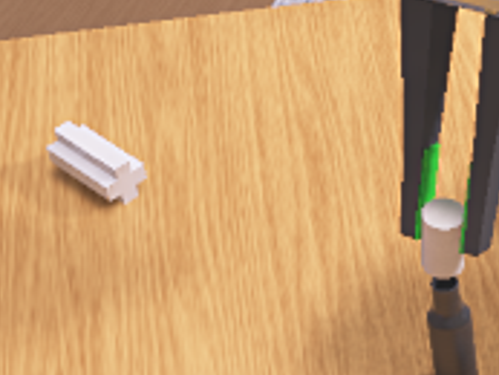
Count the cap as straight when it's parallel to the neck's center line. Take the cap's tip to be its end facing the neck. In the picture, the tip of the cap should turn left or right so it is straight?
right
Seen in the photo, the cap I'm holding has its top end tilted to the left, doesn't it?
No
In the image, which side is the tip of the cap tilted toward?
Left
